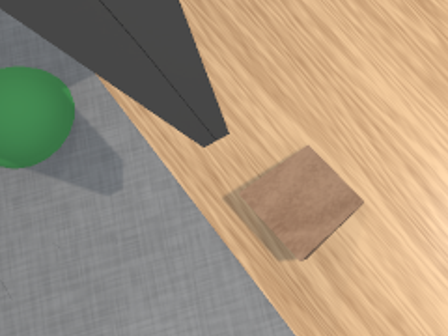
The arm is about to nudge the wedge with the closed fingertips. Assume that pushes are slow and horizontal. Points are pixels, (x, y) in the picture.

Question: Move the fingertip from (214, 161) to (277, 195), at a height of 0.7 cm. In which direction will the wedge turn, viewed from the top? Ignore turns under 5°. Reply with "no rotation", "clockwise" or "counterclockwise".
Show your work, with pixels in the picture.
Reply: In the picture, it goes mostly right.
The center of mass is at (297, 206).
The push's line passes through the center of mass.
Pushing right, through the center of mass, slides it with almost no turn.
Answer: no rotation
